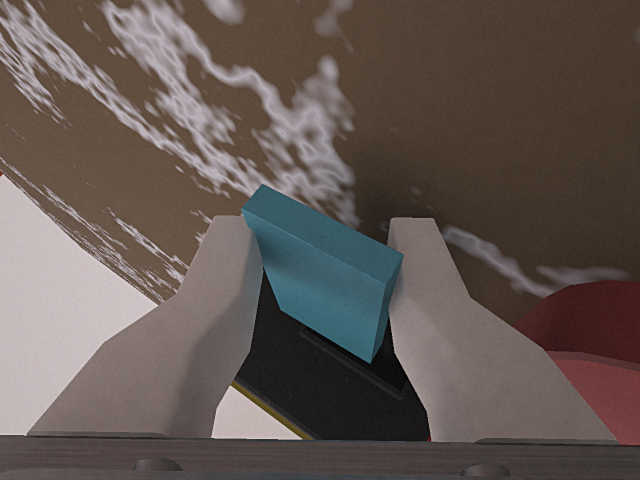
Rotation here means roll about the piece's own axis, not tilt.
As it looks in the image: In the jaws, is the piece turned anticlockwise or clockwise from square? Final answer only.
clockwise

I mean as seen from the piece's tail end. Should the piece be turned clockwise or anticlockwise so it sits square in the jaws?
anticlockwise
